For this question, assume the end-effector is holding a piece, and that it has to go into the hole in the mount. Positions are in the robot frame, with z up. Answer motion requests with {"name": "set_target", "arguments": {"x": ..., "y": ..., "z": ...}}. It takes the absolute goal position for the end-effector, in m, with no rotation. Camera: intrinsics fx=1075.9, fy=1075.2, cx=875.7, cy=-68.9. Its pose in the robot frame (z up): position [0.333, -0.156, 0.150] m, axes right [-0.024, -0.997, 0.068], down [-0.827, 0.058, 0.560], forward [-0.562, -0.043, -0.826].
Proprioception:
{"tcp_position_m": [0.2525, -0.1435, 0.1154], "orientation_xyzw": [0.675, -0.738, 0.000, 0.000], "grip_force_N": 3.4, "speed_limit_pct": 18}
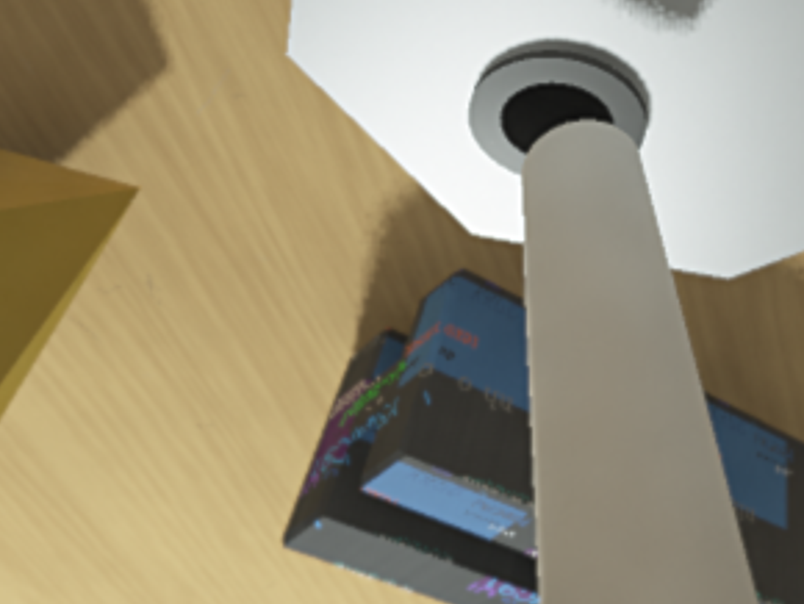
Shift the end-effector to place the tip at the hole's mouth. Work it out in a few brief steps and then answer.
Now at [0.2525, -0.1435, 0.1154]
Move by [-0.0014, 0.0052, -0.0107]
x: 0.2525 - 0.0014 = 0.2511
y: -0.1435 + 0.0052 = -0.1383
z: 0.1154 - 0.0107 = 0.1047
Answer: {"name": "set_target", "arguments": {"x": 0.2511, "y": -0.1383, "z": 0.1047}}
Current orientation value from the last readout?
[0.675, -0.738, 0.000, 0.000]
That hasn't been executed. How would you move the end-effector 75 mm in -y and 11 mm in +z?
{"name": "set_target", "arguments": {"x": 0.2525, "y": -0.2185, "z": 0.1264}}
